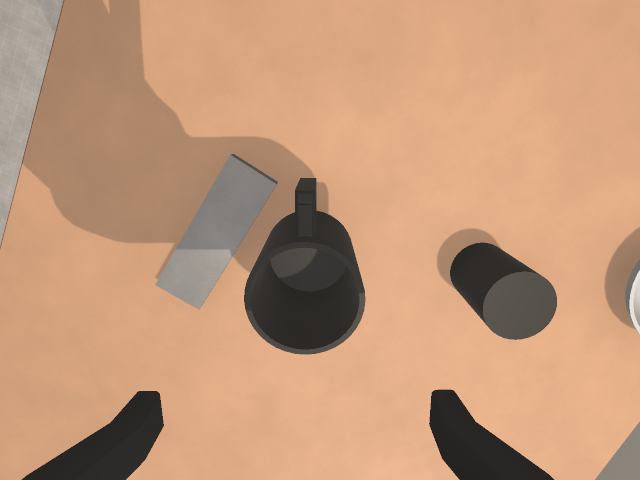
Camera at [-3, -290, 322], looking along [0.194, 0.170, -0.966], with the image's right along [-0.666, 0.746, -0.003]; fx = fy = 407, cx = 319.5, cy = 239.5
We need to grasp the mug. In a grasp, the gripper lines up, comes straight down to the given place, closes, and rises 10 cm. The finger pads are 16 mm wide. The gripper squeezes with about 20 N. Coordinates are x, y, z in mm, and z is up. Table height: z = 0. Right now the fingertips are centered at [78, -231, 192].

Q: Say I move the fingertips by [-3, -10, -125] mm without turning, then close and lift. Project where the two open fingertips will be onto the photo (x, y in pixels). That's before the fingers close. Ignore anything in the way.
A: [223, 274] and [373, 273]

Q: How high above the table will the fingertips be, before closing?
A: 67 mm

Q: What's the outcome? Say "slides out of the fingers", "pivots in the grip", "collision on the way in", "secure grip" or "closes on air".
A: secure grip

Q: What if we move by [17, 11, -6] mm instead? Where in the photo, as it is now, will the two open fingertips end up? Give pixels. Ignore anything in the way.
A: [164, 442] and [414, 441]

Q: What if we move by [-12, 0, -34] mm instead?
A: [206, 343] and [430, 342]
